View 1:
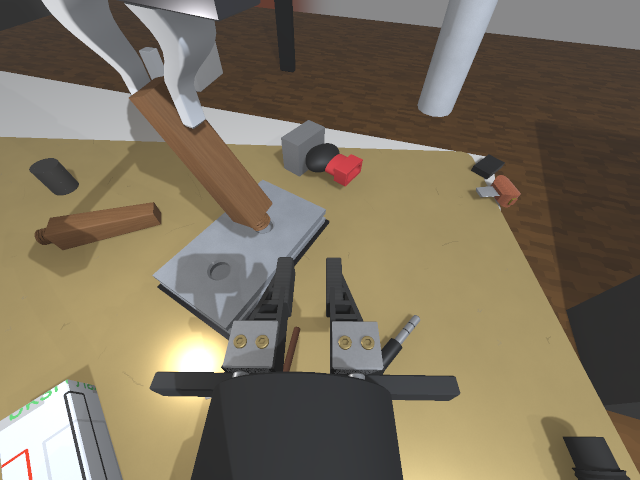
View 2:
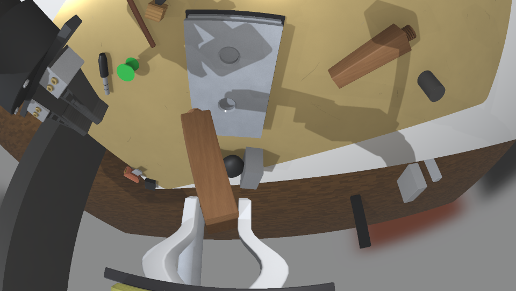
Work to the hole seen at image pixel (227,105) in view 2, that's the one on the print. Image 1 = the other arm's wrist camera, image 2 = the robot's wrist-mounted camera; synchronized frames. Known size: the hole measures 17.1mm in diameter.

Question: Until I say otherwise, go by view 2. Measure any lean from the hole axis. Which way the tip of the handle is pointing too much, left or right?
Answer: It points too much to the left.

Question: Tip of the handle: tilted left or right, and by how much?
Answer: Left by 16.2°

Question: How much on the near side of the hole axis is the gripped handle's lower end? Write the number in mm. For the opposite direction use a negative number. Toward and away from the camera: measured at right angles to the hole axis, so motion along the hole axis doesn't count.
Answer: 18.2

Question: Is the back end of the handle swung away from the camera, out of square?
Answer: No

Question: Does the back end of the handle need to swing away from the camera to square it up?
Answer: Yes

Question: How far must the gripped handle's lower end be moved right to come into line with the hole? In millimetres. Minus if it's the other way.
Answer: 28.4

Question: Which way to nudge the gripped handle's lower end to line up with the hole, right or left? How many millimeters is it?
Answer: Right, 28.4 mm

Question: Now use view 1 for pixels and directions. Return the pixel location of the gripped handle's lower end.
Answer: (261, 223)

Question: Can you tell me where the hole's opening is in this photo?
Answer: (263, 225)

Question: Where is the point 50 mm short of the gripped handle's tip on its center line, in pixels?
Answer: (220, 172)

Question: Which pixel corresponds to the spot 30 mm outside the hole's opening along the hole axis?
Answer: (258, 202)

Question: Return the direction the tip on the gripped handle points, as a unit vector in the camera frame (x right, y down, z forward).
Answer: [0.34, 0.57, 0.75]

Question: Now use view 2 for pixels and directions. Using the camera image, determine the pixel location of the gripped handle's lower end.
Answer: (194, 115)

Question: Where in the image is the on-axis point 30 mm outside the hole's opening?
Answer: (224, 125)

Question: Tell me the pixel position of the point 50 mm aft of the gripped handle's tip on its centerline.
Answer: (203, 155)

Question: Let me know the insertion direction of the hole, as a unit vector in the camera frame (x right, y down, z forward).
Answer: [-0.01, -0.79, 0.62]

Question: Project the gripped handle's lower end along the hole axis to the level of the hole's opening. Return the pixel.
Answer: (203, 86)

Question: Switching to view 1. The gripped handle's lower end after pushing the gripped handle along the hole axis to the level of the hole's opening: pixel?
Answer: (269, 253)

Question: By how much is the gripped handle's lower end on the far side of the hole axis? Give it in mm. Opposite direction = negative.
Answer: -33.7

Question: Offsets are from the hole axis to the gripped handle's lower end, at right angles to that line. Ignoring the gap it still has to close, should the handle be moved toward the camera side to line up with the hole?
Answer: No
